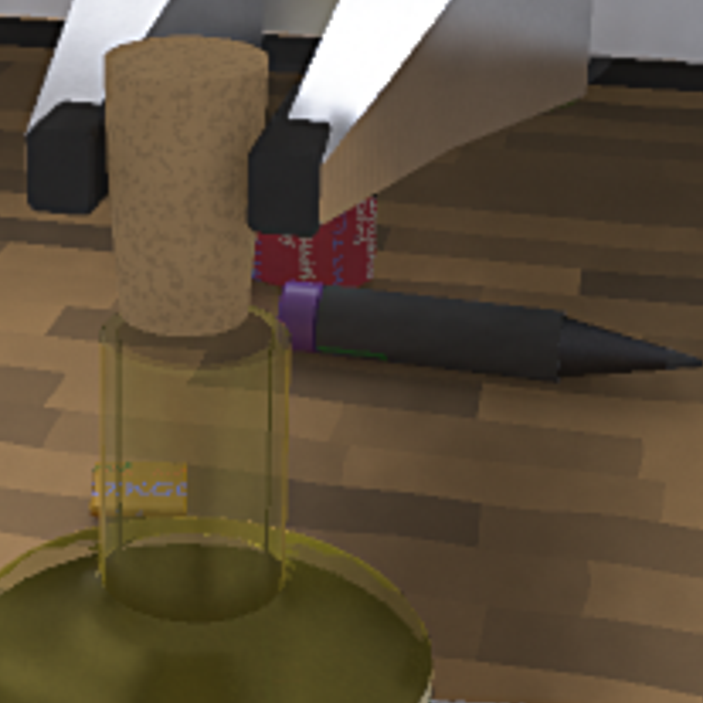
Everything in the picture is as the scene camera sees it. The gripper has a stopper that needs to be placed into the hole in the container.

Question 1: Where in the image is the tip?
[183, 310]
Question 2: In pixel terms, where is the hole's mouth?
[194, 332]
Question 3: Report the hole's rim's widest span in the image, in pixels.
155
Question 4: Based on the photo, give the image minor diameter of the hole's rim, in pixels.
62
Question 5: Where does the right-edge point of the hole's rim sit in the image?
[272, 333]
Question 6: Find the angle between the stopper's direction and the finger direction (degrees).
90
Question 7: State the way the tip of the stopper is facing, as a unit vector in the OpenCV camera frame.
[0.01, 0.95, 0.30]
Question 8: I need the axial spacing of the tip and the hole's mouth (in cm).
0.21
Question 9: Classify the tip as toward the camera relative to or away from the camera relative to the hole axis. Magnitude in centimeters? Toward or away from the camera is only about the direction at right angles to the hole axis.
0.07 cm away
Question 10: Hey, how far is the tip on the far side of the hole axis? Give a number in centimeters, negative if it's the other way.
0.07
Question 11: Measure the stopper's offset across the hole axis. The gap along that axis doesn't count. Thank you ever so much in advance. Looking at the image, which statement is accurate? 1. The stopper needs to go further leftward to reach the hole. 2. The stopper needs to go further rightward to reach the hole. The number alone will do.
2
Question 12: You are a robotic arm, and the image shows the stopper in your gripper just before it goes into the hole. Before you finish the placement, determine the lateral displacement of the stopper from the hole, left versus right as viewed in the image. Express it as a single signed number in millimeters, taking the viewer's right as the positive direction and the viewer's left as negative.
-1.2 mm
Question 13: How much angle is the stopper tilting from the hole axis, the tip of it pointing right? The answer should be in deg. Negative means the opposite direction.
0
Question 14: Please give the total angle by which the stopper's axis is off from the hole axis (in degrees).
0
